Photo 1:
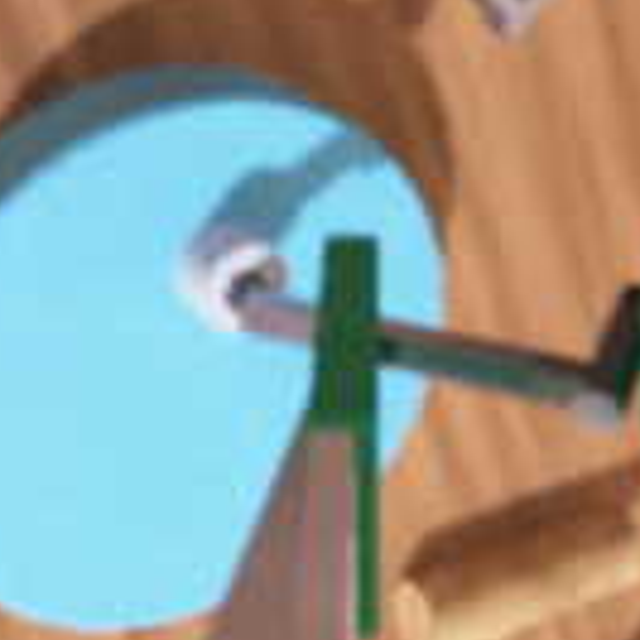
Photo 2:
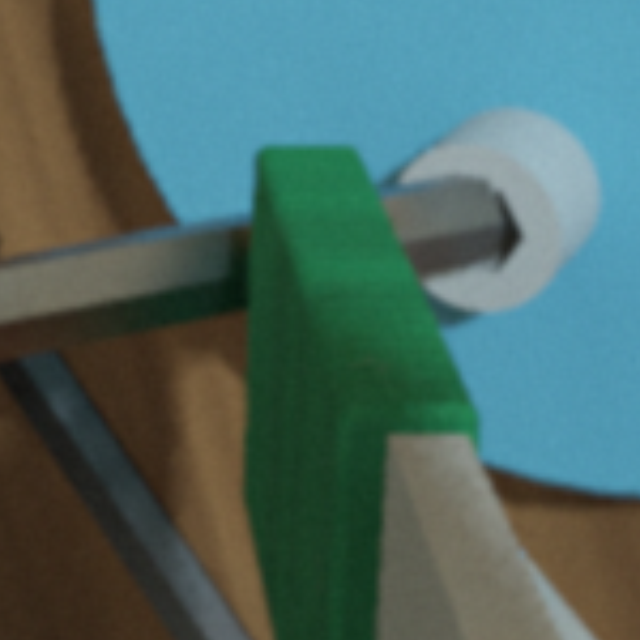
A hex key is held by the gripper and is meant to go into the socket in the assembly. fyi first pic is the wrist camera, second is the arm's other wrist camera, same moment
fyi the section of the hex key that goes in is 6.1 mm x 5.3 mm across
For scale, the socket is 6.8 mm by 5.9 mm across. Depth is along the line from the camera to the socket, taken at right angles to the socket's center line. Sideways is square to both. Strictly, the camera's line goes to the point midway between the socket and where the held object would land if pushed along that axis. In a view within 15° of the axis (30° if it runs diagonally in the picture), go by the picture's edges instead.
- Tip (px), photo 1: (247, 311)
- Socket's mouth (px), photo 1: (247, 290)
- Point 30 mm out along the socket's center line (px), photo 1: (374, 411)
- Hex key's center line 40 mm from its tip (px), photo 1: (570, 384)
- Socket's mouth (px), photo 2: (474, 228)
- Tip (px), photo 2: (479, 215)
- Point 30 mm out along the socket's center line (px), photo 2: (285, 407)
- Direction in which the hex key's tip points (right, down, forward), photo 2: [0.91, -0.13, 0.39]
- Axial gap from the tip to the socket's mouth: 1.9 mm
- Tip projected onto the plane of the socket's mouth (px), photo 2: (489, 206)
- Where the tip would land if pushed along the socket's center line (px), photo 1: (240, 305)
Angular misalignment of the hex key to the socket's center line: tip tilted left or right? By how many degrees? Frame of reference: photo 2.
Right, 35°
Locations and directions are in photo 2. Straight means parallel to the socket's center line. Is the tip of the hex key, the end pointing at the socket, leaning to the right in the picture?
Yes
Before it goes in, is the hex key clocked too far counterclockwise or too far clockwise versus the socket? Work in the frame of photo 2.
counterclockwise
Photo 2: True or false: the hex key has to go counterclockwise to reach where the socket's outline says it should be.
False.
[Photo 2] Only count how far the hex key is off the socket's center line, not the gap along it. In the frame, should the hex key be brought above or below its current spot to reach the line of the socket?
Below
